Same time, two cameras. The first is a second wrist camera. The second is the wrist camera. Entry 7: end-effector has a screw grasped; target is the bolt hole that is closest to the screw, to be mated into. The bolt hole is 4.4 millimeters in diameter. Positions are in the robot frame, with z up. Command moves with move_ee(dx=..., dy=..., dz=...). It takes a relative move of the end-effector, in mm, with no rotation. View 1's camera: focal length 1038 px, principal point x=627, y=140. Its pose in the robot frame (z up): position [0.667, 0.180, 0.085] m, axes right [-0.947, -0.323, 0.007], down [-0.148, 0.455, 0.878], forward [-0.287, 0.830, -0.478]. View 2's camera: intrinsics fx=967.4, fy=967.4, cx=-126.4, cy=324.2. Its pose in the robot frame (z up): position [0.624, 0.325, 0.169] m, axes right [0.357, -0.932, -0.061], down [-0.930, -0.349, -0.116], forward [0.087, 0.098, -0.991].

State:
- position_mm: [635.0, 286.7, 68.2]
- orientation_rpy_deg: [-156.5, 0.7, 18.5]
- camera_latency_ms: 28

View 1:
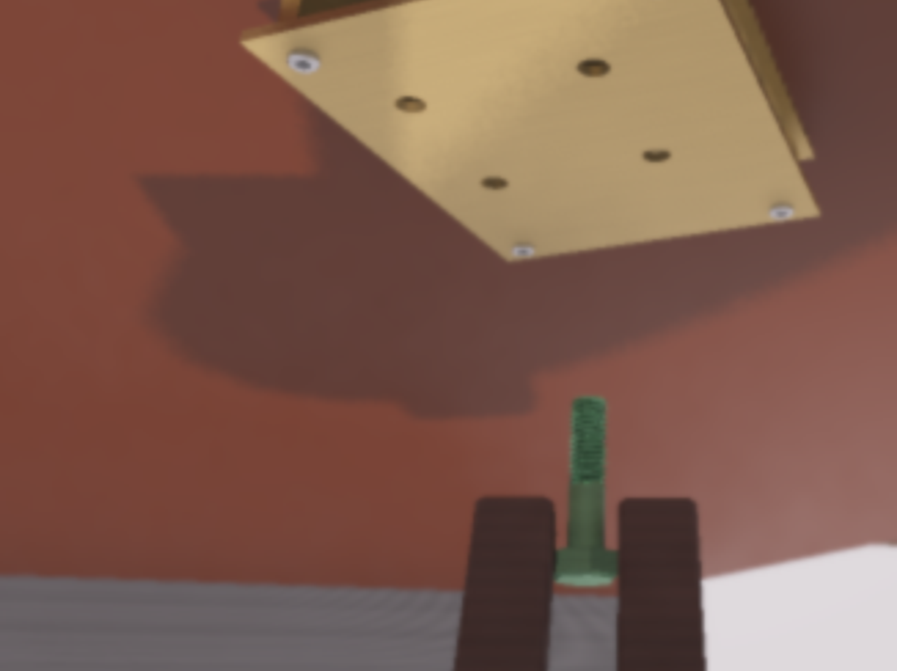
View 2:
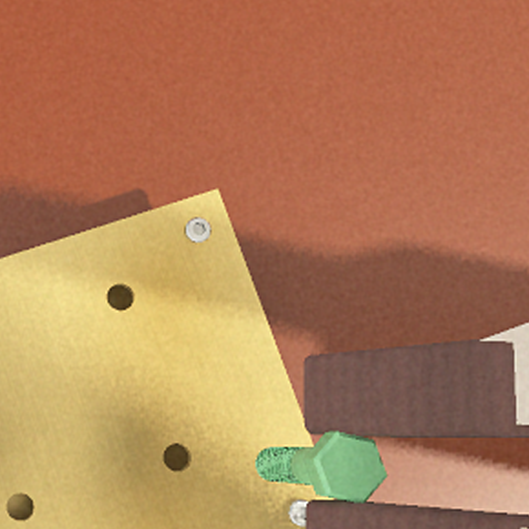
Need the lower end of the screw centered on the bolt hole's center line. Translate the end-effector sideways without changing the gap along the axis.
move_ee(dx=-0.1, dy=-0.1, dz=0.0)
